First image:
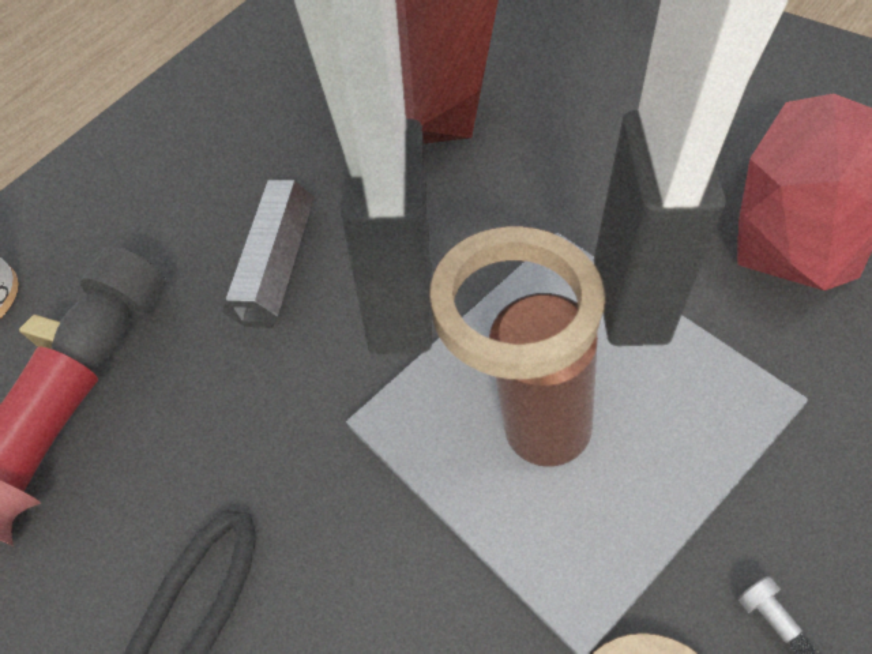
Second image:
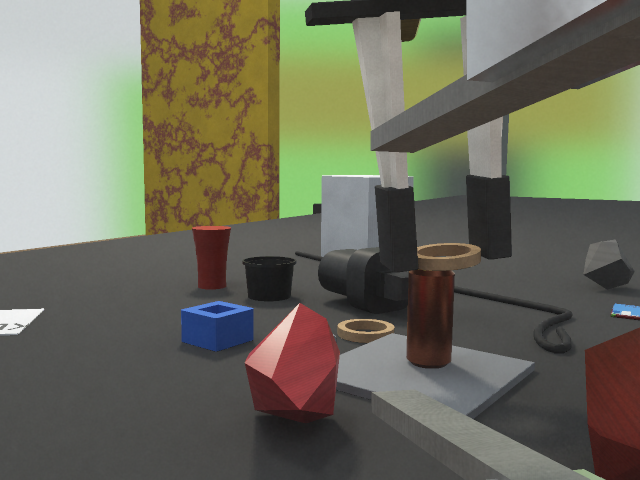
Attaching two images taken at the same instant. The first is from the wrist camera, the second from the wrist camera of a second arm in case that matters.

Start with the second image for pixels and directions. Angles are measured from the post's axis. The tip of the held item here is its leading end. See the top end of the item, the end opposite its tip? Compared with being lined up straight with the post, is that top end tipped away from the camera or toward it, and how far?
Toward the camera, 5 degrees.
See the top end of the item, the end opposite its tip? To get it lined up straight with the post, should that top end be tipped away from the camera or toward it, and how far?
Away from the camera, 5 degrees.
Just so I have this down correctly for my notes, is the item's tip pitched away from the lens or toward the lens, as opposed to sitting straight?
Away
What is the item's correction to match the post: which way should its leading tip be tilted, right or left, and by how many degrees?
Left, 5 degrees
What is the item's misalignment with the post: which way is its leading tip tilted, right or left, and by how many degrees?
Right, 5 degrees
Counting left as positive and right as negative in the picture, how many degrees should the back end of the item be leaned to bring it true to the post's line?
-5°
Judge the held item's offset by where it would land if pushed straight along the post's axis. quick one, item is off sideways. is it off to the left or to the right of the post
to the right
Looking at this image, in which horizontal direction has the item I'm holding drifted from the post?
To the right.
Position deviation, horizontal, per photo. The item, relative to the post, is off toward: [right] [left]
Right
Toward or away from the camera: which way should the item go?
Away from the camera
